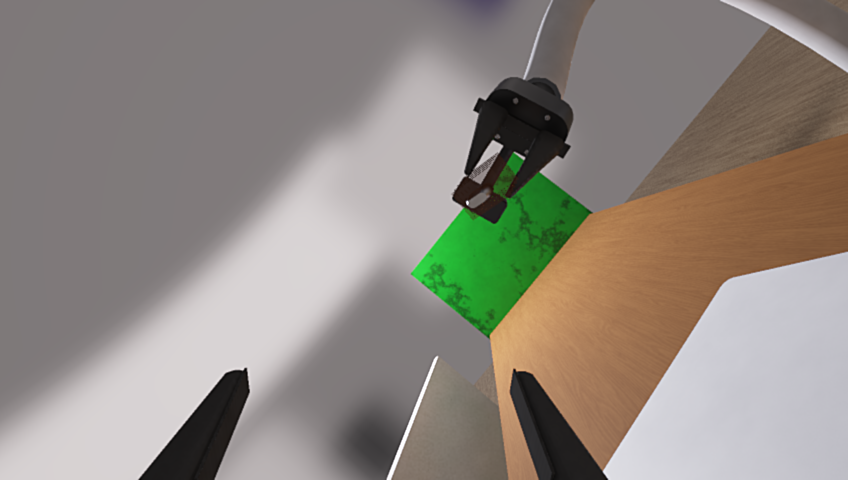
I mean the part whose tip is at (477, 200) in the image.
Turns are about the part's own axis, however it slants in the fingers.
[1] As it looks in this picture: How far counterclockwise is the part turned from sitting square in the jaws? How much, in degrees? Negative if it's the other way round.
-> -24
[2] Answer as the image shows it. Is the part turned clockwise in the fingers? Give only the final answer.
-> yes
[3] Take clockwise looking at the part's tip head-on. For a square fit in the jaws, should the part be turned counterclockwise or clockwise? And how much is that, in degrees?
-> counterclockwise, 24 deg
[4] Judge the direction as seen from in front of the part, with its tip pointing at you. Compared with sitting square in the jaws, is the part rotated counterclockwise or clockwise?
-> clockwise
